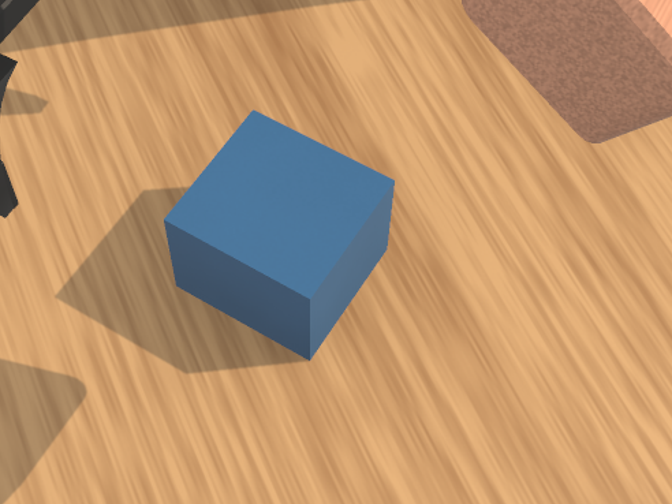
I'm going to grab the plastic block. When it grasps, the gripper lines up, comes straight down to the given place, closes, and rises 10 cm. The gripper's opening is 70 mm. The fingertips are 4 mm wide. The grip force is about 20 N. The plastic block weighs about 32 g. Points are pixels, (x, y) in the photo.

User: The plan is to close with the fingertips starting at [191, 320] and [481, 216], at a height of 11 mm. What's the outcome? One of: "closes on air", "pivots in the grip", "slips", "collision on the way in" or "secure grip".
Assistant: slips
